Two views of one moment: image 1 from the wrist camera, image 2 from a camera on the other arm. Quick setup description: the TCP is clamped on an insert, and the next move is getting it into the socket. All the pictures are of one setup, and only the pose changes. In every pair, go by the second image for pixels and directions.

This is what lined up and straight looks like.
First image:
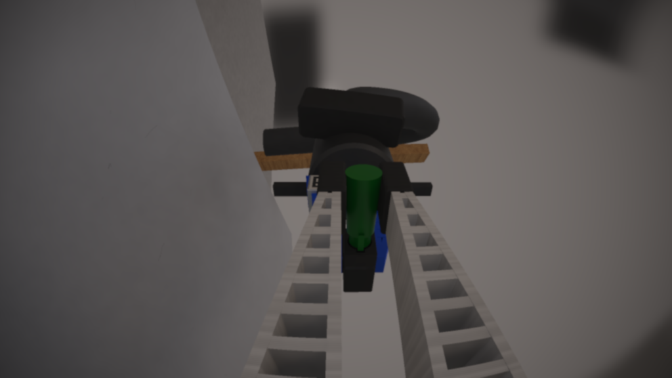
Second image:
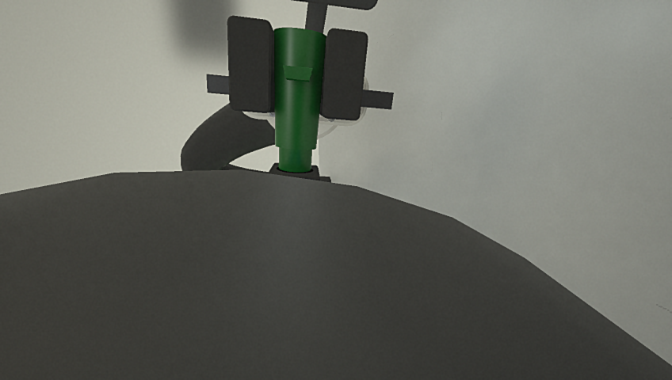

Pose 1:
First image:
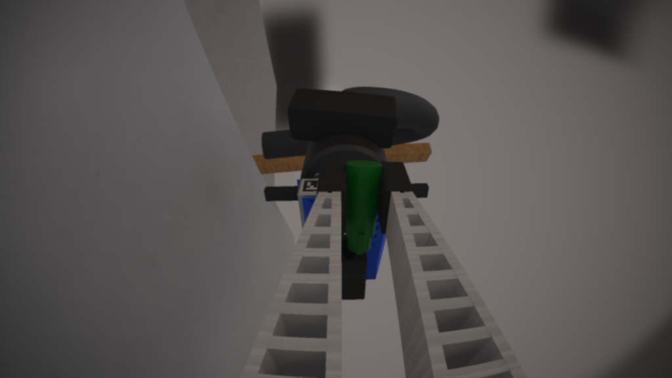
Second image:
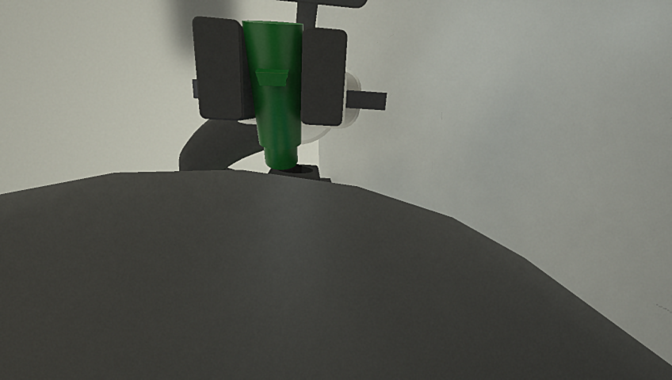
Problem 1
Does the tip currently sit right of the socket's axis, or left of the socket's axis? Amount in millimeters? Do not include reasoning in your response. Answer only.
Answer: 3.9 mm left
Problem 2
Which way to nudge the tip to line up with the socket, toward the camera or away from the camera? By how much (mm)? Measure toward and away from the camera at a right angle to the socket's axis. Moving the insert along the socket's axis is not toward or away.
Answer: 1.8 mm toward
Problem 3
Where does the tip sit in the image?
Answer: (281, 162)
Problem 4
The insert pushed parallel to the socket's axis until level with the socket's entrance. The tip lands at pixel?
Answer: (281, 167)

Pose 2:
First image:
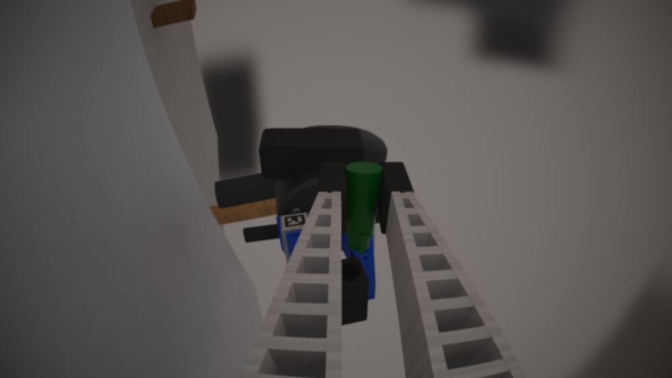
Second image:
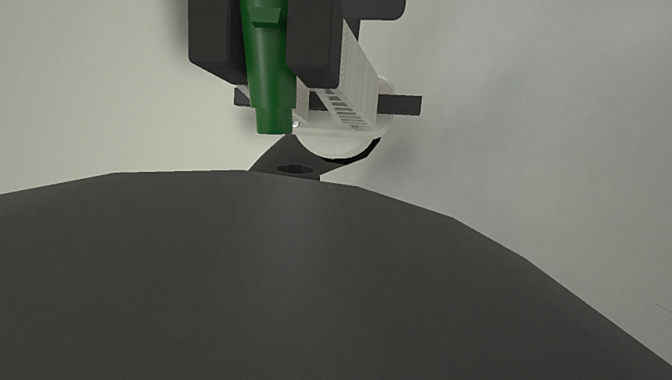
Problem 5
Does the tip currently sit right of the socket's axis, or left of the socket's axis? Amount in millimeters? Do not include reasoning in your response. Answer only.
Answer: 5.8 mm left
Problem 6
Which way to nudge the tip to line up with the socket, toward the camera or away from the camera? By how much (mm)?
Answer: 3.4 mm away
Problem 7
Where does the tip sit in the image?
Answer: (275, 133)
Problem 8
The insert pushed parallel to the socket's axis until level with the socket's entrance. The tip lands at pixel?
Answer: (274, 170)
